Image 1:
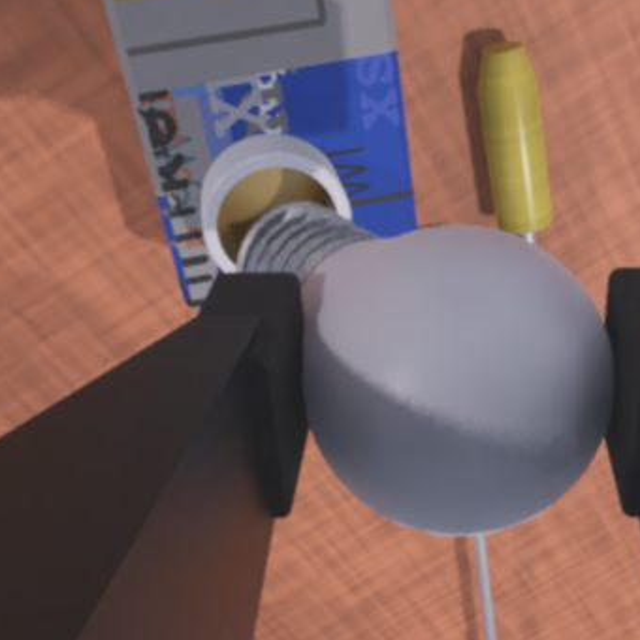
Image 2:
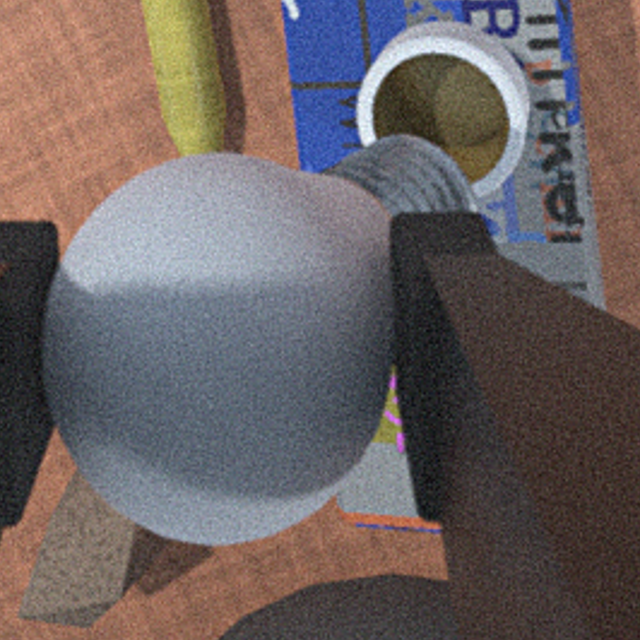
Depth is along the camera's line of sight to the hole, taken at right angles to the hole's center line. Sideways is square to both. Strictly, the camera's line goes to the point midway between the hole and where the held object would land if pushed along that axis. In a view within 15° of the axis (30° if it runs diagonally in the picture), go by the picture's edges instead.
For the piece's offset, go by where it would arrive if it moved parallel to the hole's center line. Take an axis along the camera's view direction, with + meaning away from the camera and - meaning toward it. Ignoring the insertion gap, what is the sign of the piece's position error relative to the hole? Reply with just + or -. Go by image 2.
+
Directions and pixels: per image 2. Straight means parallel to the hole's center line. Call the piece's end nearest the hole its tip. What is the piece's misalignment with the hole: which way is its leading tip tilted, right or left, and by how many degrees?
Right, 19 degrees
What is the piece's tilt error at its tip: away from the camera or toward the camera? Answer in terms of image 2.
The tip is off by 8° toward the camera.
